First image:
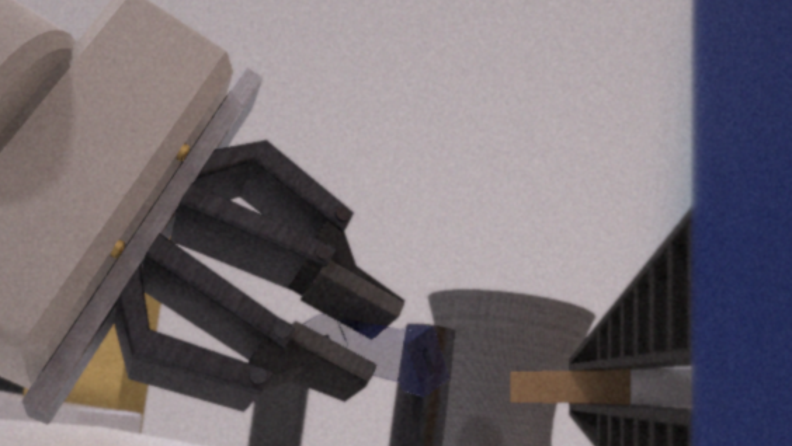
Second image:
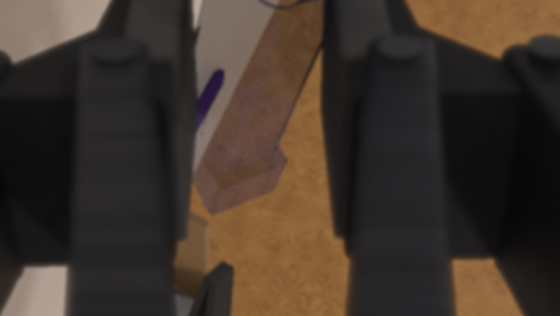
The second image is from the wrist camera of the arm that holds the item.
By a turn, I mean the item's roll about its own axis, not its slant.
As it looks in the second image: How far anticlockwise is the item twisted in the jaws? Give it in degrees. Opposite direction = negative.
27
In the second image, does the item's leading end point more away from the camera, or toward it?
away
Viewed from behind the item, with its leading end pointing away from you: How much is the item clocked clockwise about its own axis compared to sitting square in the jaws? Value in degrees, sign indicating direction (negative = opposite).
-27
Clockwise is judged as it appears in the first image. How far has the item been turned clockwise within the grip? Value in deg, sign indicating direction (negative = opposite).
27
